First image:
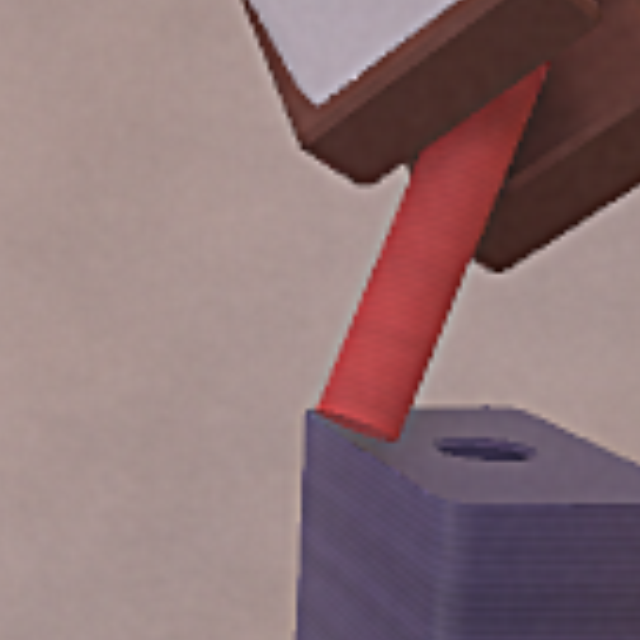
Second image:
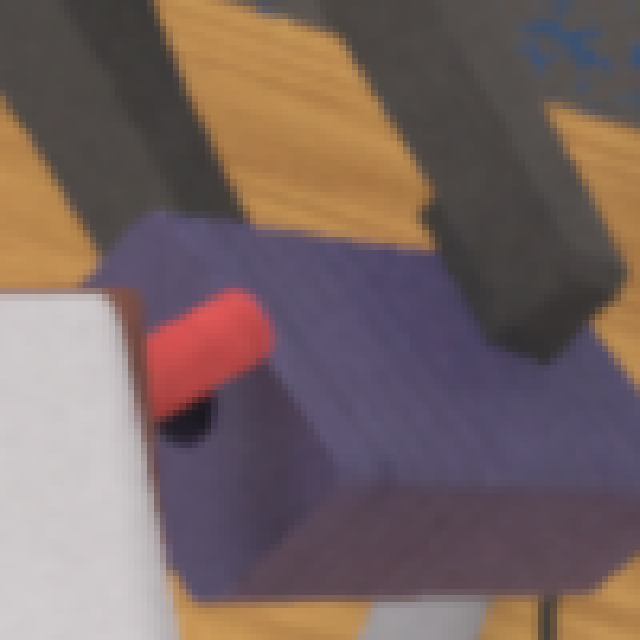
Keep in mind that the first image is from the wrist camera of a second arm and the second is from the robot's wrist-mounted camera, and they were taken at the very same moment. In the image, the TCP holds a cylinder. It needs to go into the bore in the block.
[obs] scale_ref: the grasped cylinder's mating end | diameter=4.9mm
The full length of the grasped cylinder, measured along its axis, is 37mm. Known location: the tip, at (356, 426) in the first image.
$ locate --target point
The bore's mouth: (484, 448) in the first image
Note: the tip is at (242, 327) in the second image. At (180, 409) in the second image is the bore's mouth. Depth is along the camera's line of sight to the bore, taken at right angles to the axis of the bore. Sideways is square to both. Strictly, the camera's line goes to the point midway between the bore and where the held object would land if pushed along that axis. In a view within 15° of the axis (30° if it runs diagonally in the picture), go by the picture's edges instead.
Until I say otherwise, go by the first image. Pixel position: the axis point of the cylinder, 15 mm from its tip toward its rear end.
(448, 196)
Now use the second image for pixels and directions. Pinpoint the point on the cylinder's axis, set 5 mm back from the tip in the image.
(191, 356)
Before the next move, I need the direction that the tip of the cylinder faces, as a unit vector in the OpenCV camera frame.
[0.71, -0.41, 0.58]
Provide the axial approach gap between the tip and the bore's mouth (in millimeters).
1.5 mm
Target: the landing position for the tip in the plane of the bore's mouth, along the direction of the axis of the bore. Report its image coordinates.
(255, 328)
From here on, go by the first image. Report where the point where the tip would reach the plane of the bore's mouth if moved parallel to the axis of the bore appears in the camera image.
(354, 451)
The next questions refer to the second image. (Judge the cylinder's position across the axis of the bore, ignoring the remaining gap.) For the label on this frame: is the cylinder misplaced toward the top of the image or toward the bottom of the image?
Top
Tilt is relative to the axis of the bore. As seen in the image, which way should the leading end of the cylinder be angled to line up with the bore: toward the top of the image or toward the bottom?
bottom
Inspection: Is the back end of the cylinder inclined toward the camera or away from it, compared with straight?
The back end is inclined 10° away from the camera.
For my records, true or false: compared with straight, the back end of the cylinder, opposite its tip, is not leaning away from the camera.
False
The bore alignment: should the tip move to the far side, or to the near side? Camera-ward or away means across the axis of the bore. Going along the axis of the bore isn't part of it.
far side
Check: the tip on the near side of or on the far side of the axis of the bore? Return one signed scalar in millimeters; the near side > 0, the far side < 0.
+5.4
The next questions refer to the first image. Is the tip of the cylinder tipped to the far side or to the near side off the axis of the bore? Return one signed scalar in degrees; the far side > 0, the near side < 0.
-21
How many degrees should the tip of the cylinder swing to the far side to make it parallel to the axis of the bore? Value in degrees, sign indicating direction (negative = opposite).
+21
